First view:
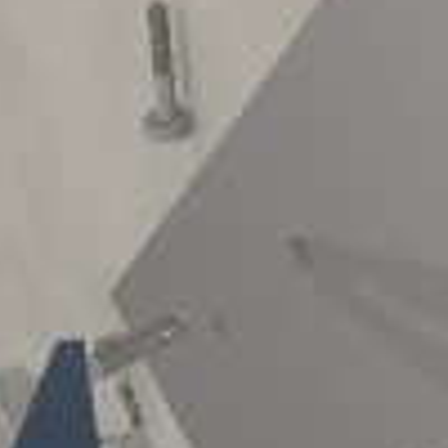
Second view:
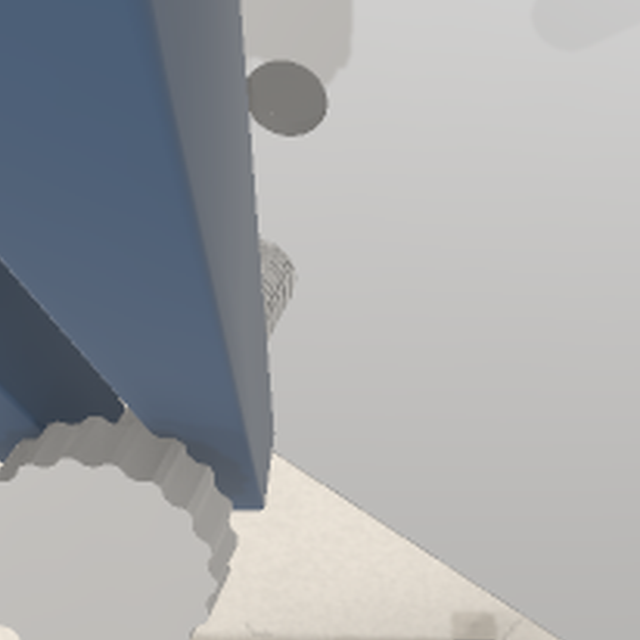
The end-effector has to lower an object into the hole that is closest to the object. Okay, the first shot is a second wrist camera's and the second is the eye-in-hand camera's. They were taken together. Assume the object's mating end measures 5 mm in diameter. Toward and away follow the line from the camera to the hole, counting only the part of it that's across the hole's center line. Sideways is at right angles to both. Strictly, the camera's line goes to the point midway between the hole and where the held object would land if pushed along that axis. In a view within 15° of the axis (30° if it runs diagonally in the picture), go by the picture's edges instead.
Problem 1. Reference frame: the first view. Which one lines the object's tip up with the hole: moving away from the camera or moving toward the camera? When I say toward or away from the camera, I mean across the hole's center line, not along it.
Toward
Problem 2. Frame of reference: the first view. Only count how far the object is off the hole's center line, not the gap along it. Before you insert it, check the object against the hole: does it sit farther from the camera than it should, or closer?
Farther
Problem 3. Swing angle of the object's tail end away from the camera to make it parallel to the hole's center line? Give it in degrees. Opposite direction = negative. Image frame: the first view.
4
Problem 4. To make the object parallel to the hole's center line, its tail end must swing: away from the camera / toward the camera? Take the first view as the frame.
Away
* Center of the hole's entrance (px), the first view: x=298, y=251
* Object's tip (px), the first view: x=179, y=323
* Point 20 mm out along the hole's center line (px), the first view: x=209, y=293
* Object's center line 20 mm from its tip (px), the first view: x=82, y=372
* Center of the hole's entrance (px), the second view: x=285, y=98
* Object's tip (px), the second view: x=257, y=272
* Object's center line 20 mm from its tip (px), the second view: x=169, y=427
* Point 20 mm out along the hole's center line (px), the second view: x=226, y=225
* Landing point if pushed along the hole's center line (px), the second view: x=331, y=97
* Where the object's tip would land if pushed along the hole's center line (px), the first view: x=299, y=266
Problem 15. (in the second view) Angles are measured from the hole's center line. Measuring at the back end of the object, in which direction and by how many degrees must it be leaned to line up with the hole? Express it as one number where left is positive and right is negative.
-3°
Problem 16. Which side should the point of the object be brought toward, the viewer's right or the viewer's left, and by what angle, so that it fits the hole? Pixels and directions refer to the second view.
The viewer's left, 3°
